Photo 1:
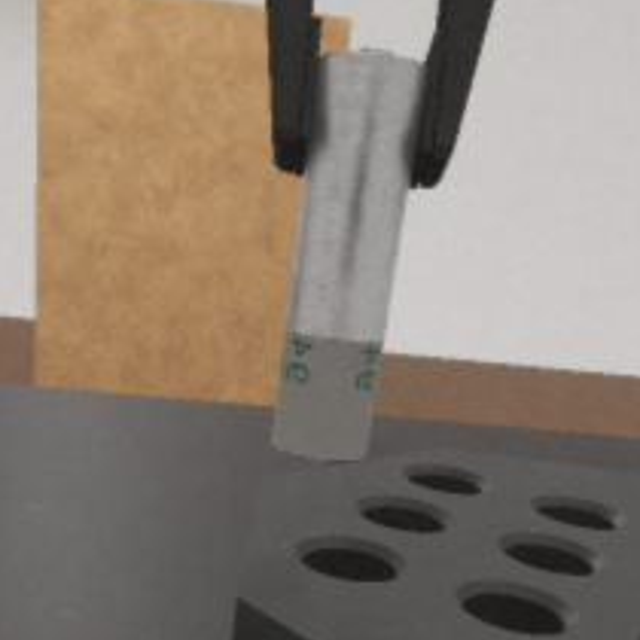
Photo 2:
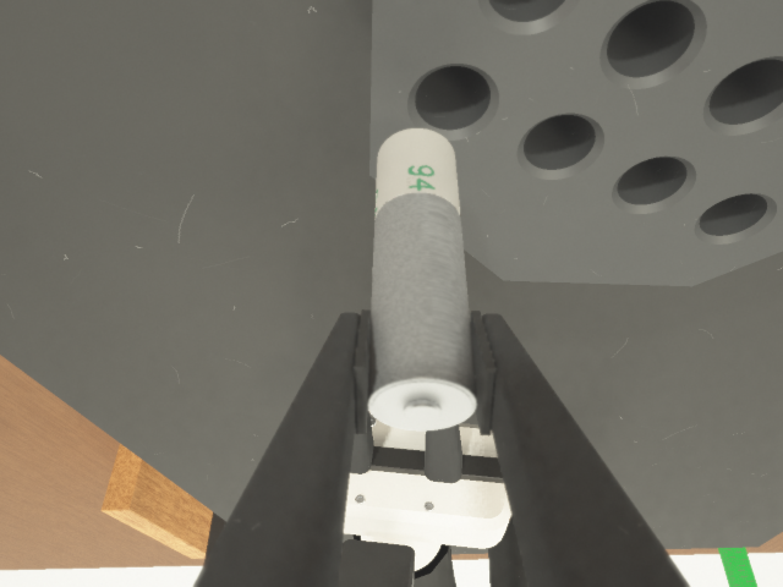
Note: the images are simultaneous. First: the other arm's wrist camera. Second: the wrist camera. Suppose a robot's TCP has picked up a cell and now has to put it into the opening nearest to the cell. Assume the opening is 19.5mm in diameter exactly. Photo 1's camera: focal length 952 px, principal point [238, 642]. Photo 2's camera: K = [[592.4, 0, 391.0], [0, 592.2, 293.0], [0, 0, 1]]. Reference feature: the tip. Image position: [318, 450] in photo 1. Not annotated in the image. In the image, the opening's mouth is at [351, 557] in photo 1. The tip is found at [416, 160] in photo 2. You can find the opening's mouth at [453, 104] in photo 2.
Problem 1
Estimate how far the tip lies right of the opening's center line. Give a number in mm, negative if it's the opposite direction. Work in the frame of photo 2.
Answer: -9.8
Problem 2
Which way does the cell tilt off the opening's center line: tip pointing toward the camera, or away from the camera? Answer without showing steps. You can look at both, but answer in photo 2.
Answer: Away
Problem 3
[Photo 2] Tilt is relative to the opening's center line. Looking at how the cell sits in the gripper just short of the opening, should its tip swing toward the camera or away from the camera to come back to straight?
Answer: Its tip should swing 4° toward the camera.
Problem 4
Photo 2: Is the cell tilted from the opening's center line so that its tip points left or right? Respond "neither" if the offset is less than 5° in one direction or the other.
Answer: neither
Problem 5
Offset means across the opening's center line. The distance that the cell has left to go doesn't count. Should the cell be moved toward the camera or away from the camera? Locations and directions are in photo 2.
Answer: away from the camera
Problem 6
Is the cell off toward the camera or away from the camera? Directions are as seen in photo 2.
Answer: toward the camera
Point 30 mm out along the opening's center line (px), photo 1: [377, 411]
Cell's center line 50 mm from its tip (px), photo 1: [359, 161]
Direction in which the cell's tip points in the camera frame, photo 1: [-0.11, 0.90, 0.41]
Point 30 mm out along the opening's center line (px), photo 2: [460, 187]
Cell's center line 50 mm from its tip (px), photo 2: [420, 333]
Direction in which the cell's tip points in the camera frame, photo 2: [0.01, -0.78, 0.63]
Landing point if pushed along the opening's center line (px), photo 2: [414, 103]
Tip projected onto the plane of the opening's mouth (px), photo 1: [302, 551]
